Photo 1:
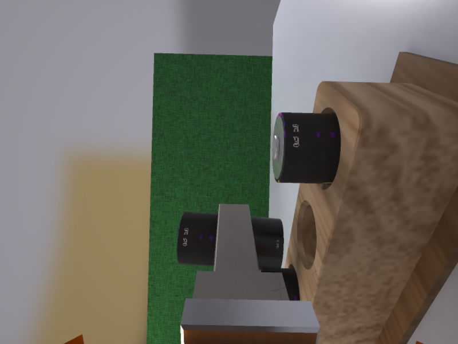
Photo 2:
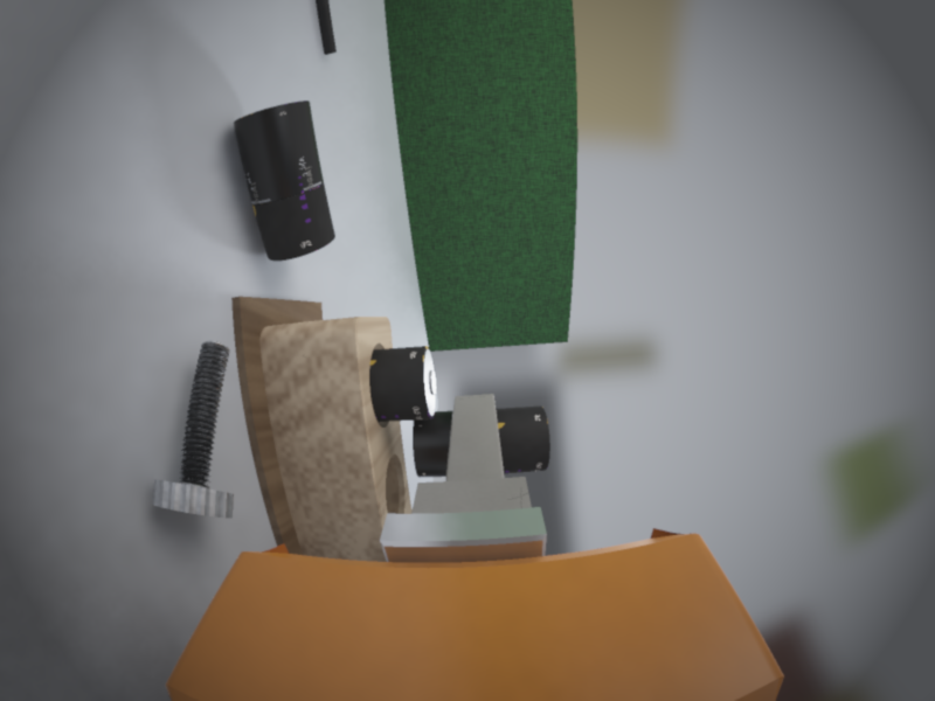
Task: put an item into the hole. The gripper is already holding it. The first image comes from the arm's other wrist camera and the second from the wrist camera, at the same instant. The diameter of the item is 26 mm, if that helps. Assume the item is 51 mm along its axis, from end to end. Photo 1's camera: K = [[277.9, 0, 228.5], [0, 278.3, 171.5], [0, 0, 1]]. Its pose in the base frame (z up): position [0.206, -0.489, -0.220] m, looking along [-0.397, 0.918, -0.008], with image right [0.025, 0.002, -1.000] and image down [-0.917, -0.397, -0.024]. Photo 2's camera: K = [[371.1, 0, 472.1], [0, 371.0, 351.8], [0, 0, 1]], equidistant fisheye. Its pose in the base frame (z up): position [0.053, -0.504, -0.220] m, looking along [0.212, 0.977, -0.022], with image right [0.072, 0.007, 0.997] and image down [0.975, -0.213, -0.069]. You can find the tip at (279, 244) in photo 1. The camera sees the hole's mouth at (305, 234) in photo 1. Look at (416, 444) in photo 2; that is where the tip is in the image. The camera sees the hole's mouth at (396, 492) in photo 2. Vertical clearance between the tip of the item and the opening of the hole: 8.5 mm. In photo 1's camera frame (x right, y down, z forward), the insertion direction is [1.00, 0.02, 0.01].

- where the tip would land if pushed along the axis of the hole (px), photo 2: (395, 445)
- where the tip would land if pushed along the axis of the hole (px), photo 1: (296, 244)
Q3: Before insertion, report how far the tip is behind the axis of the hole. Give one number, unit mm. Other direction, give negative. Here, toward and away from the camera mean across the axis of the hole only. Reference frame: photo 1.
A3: +18.1
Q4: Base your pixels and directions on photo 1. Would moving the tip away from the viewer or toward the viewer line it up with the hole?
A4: toward
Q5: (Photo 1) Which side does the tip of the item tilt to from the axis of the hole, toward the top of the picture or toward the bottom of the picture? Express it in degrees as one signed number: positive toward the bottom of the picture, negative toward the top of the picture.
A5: +3
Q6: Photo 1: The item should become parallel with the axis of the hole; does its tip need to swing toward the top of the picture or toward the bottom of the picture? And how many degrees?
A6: 3 degrees up
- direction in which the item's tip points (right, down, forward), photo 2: [-1.00, 0.05, -0.03]
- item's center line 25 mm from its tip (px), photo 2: (480, 442)
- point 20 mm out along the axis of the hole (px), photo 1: (261, 233)
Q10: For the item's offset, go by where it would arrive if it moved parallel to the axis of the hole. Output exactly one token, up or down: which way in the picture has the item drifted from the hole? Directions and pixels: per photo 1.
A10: down
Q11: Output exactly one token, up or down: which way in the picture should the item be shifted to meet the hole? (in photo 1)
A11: up
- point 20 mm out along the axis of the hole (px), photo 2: (447, 491)
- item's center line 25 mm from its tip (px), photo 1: (230, 240)
